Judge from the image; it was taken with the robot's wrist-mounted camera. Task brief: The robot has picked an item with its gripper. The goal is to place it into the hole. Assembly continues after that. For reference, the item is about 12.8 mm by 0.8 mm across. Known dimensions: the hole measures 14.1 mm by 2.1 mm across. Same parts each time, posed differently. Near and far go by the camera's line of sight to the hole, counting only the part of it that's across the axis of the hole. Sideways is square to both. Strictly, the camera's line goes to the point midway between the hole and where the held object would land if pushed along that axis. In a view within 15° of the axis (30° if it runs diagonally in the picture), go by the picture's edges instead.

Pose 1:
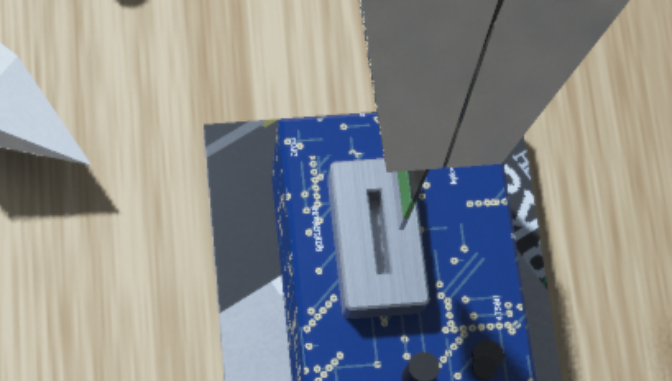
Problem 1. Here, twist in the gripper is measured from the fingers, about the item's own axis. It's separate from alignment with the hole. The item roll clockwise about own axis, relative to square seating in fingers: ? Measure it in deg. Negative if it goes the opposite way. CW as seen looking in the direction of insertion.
0
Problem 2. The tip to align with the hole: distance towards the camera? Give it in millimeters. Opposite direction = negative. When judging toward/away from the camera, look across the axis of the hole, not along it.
0.0
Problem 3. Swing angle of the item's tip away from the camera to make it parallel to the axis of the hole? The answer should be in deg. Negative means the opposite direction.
0
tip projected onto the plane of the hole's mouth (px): (379, 231)
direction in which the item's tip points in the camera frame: [0.00, 0.23, 0.97]

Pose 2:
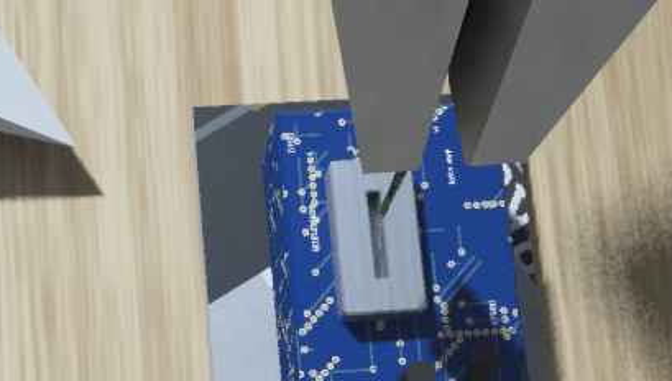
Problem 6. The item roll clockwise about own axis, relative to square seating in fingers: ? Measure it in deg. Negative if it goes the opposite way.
32
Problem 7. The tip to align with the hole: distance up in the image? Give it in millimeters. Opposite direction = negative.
-2.4
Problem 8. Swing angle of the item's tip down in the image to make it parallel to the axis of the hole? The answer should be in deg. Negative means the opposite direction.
-4
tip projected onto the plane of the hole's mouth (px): (376, 219)
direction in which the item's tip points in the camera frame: [0.00, 0.23, 0.97]
